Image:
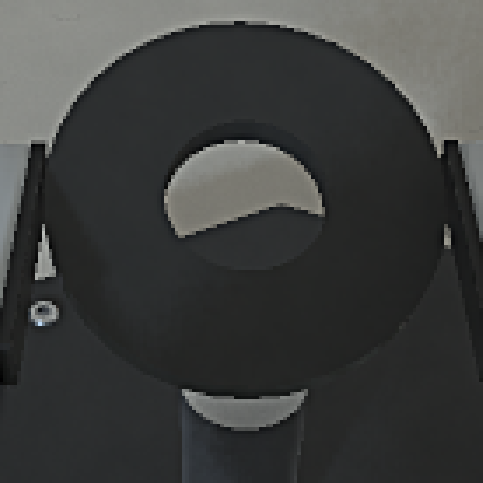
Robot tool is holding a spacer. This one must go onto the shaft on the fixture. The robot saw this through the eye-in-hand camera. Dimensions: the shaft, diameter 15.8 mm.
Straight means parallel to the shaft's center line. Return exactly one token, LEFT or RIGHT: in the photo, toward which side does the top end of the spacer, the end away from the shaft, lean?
RIGHT
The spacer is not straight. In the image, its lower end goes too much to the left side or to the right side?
left
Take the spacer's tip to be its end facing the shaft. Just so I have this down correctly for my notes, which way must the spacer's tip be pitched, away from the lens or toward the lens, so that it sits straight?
Toward
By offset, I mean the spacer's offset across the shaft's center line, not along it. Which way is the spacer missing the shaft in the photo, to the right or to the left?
It's missing it to the left.
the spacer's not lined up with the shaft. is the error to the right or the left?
to the left
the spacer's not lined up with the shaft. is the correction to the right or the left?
to the right
